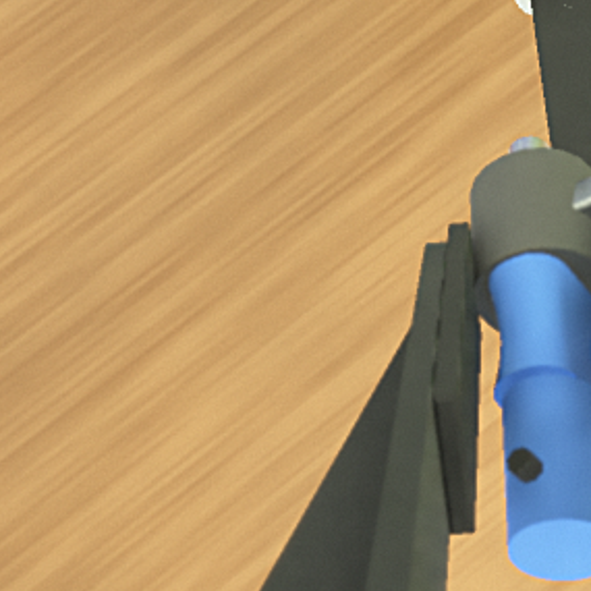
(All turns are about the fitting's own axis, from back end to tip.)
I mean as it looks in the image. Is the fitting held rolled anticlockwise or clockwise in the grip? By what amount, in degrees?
26 degrees anticlockwise
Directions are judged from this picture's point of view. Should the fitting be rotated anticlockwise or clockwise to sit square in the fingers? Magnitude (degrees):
26 degrees clockwise
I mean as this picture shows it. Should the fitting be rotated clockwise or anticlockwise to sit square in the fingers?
Clockwise
